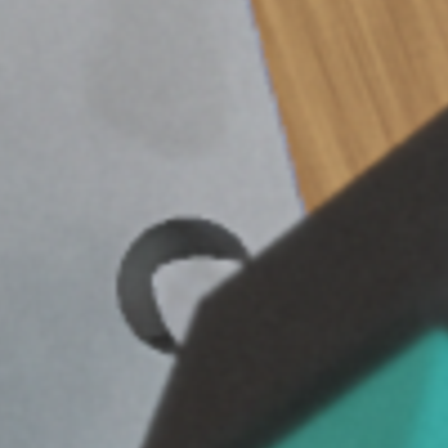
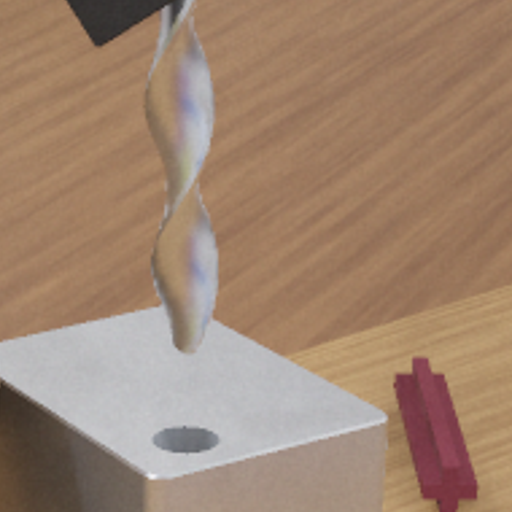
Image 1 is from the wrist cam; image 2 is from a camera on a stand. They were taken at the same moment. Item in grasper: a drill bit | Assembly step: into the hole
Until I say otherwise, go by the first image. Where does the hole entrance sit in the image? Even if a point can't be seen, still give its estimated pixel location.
(188, 287)

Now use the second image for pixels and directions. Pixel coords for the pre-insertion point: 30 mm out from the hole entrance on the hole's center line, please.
(188, 276)

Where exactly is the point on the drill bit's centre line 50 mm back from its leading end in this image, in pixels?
(177, 59)

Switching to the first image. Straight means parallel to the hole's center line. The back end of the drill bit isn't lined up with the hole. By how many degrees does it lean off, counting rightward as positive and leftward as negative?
+4°

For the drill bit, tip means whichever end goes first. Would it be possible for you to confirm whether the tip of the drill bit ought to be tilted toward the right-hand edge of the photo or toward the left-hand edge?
It ought to be tilted toward the right-hand edge.

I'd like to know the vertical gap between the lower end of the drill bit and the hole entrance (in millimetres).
19 mm

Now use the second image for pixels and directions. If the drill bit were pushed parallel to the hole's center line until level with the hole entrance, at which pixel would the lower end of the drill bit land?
(185, 439)

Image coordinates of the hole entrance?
(185, 439)

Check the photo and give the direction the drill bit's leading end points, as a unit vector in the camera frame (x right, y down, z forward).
[0.08, 0.86, 0.50]

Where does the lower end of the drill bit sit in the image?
(187, 339)

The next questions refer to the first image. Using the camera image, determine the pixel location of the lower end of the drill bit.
(227, 295)

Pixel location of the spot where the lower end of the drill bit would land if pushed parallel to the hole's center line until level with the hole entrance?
(188, 287)

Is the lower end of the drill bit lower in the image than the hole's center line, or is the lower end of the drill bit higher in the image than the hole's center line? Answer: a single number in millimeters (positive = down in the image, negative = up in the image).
0

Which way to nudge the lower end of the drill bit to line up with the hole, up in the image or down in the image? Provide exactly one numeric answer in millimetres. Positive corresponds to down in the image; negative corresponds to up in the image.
0

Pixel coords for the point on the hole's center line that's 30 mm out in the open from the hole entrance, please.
(255, 301)

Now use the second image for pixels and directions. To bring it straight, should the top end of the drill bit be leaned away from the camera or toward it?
Lean it 5 degrees away from the camera.

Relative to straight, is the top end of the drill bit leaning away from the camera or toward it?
It leans 5 degrees toward the camera.
